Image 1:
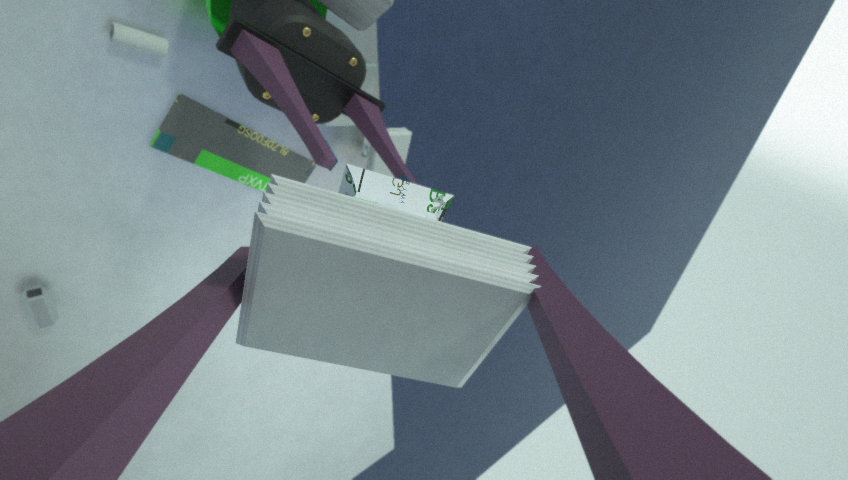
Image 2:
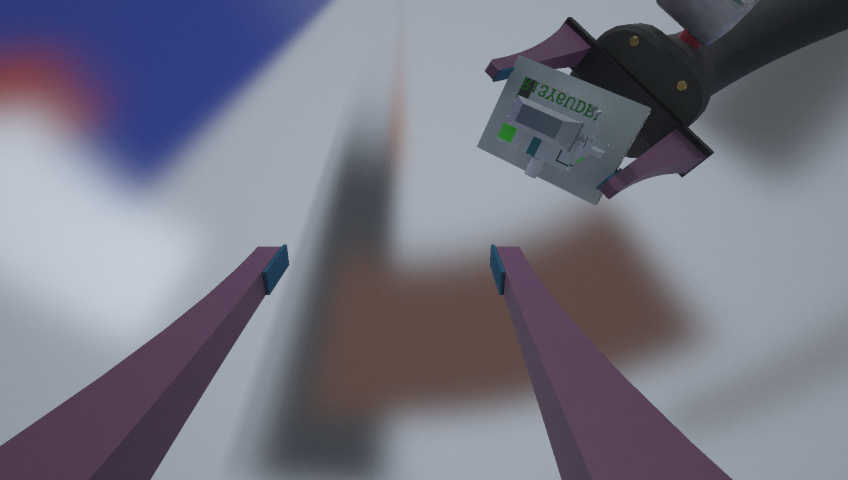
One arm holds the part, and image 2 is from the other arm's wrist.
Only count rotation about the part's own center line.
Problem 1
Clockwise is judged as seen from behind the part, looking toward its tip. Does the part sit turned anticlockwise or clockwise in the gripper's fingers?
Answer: Clockwise
